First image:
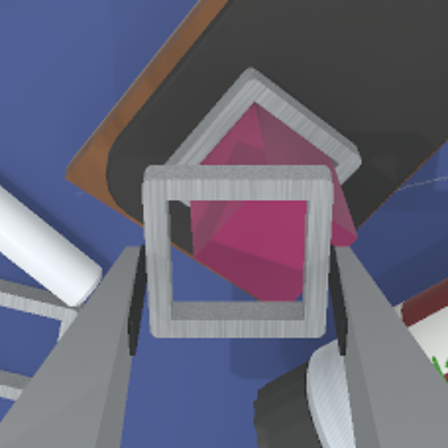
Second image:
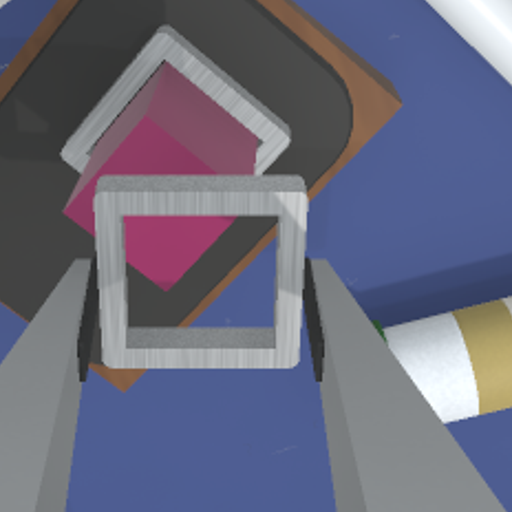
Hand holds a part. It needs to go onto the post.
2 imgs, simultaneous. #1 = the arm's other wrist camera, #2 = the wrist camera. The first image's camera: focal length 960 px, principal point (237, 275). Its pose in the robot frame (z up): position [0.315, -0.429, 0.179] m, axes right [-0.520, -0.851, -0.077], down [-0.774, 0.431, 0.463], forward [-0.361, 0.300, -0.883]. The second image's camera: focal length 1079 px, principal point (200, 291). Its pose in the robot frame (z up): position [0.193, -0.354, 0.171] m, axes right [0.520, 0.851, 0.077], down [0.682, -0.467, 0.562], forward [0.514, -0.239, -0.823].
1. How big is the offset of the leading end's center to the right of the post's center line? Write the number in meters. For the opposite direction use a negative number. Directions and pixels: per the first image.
-0.0059
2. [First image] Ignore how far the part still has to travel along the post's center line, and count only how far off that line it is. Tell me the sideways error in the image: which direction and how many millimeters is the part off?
Left, 5.9 mm
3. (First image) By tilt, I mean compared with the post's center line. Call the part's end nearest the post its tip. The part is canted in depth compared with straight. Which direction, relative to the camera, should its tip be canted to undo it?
Toward the camera
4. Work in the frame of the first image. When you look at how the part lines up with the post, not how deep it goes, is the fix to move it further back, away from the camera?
Yes
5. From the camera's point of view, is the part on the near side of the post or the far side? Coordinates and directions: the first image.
The near side.
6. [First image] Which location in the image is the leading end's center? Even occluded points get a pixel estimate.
(237, 245)
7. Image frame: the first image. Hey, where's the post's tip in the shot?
(276, 247)
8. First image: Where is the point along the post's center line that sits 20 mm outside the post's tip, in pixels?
(291, 323)
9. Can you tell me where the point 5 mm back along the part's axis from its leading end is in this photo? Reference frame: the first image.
(237, 261)
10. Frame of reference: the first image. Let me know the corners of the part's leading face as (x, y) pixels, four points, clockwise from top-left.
(144, 163), (330, 163), (322, 318), (153, 318)
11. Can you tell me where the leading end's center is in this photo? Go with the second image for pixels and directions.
(200, 264)
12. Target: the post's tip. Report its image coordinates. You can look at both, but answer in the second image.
(156, 207)
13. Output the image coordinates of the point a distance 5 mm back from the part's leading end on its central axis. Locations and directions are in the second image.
(200, 283)
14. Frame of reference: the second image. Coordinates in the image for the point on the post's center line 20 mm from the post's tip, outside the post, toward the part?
(137, 269)
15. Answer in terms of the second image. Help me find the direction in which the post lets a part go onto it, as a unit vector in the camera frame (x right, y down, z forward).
[0.08, -0.45, 0.89]
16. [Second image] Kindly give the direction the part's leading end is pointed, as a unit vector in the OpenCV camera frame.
[0.00, -0.52, 0.86]
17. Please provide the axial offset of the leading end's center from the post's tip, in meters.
0.0069 m
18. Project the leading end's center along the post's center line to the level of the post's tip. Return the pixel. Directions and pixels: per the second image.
(204, 243)
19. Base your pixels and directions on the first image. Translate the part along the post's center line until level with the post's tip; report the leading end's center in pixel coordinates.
(234, 221)
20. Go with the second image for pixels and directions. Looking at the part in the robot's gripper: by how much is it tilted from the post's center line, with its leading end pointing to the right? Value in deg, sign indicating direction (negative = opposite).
-5.2
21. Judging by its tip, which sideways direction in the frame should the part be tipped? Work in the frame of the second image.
Right
